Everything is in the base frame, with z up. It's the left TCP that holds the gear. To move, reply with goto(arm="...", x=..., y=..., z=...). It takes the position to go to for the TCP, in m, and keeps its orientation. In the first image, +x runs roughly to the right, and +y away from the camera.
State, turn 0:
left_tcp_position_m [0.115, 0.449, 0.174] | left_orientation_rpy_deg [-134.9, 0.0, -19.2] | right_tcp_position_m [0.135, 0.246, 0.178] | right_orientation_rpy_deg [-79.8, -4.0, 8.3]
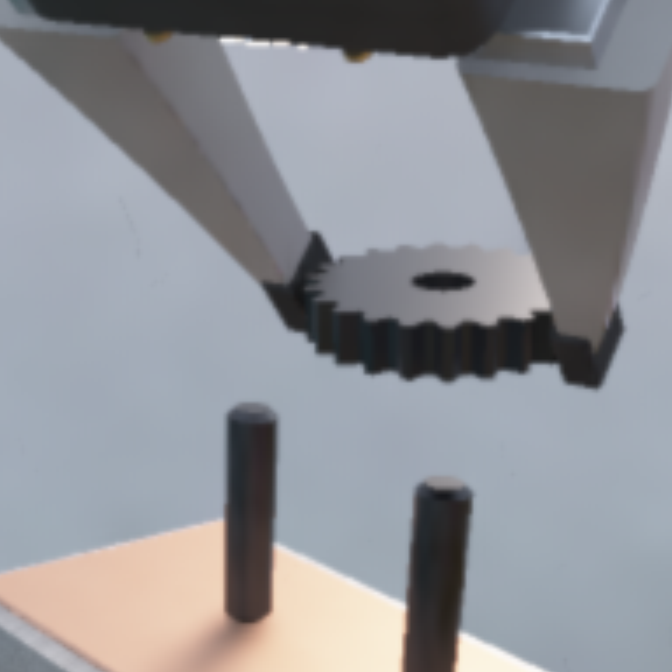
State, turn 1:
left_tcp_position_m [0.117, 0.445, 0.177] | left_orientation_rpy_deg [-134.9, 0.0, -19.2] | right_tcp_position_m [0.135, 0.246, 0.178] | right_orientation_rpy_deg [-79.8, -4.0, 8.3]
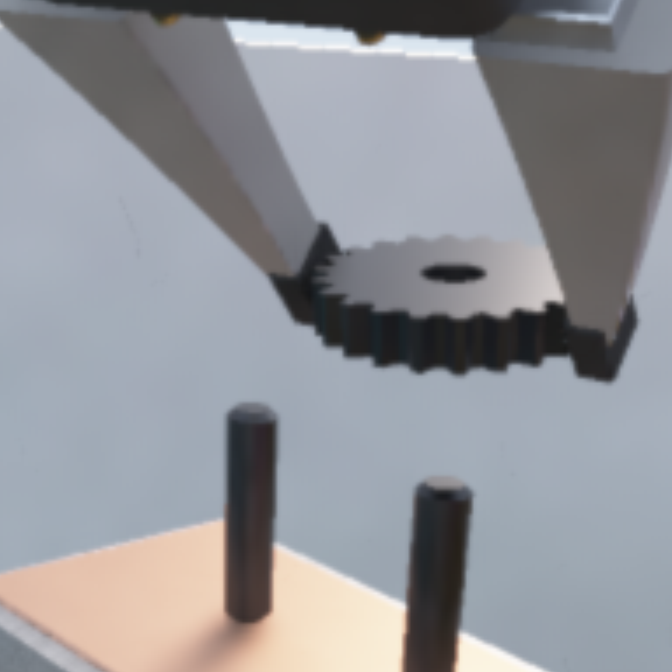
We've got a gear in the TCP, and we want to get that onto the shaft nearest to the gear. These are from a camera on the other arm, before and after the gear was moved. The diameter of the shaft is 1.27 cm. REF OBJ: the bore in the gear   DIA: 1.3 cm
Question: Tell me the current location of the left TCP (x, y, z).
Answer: [0.117, 0.445, 0.177]
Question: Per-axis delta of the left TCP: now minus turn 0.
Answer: [0.002, -0.004, 0.003]
